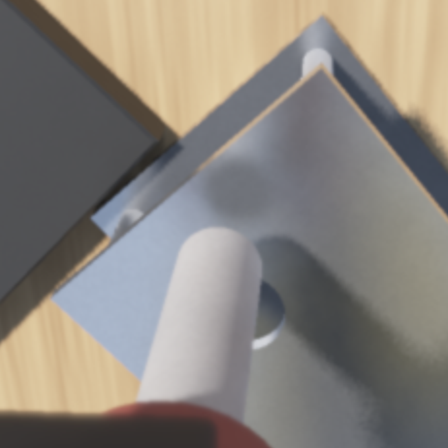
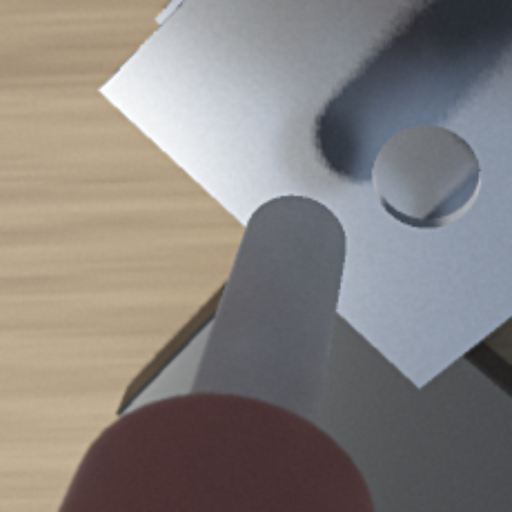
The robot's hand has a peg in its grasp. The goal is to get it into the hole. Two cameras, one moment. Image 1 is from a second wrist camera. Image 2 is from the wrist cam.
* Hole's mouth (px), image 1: (243, 313)
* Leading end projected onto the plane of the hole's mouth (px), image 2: (307, 195)
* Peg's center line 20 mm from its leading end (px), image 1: (205, 339)
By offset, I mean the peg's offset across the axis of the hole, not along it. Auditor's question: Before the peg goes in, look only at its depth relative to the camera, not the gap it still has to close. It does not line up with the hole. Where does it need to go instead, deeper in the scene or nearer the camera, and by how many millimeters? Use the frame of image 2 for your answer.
Nearer the camera, 5 mm
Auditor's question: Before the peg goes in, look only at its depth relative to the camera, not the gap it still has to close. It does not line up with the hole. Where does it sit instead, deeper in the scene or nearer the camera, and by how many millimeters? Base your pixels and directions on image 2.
Deeper in the scene, 5 mm
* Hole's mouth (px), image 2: (426, 178)
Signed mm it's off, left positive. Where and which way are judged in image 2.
14 mm
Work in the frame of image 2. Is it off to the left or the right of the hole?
left
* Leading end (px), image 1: (219, 267)
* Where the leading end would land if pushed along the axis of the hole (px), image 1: (228, 225)
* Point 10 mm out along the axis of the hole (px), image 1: (238, 345)
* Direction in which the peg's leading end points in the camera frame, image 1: [0.00, -0.55, 0.84]
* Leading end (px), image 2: (295, 243)
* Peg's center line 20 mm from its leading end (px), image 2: (274, 327)
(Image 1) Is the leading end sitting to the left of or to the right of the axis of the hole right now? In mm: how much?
Left, 4 mm
